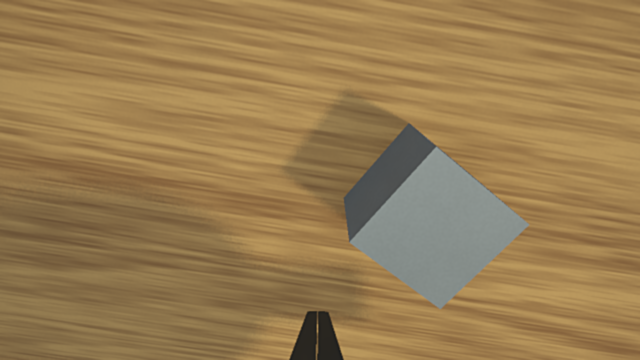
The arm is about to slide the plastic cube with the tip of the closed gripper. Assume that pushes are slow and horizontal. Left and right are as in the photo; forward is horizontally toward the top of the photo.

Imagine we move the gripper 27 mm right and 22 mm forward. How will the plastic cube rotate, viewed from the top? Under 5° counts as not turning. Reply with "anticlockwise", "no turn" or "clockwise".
anticlockwise

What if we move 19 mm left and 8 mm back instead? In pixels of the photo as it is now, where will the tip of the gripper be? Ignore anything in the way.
(252, 340)
